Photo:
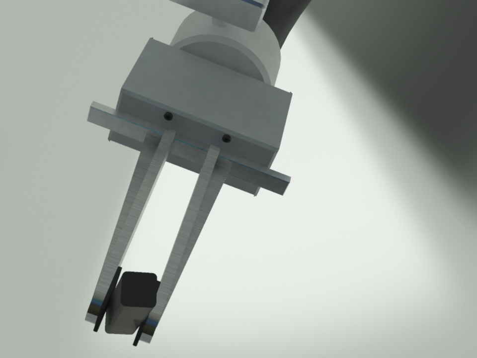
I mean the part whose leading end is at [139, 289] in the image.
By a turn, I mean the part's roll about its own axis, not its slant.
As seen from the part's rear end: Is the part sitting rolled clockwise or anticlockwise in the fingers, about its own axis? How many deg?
clockwise, 17.9°
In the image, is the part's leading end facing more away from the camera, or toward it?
toward
